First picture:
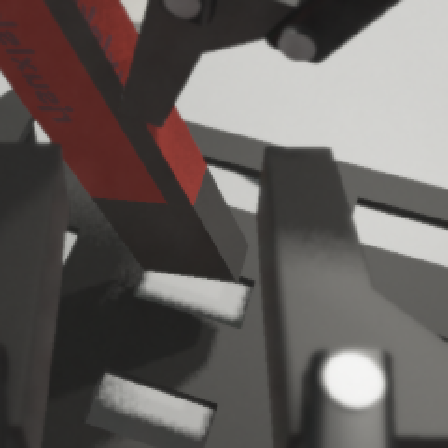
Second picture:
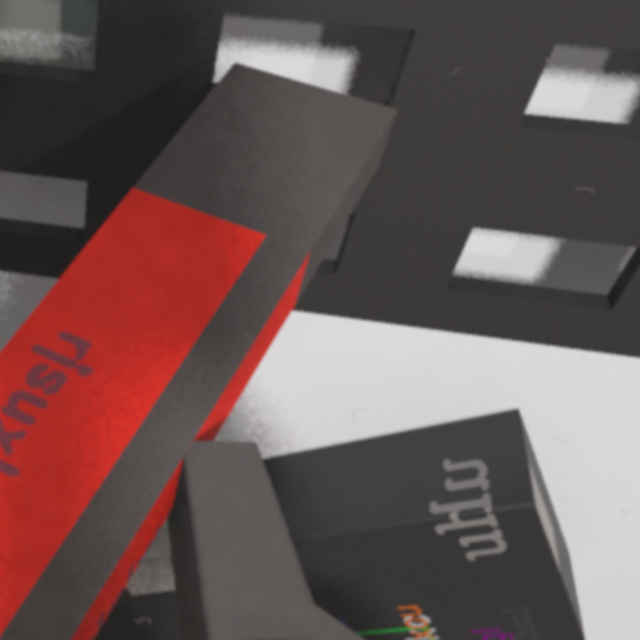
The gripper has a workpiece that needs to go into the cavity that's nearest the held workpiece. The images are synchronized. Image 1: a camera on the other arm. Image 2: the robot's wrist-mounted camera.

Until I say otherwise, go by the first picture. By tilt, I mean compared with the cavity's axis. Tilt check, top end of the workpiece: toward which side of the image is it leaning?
Left
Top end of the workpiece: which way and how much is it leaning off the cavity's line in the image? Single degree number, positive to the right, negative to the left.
-20°
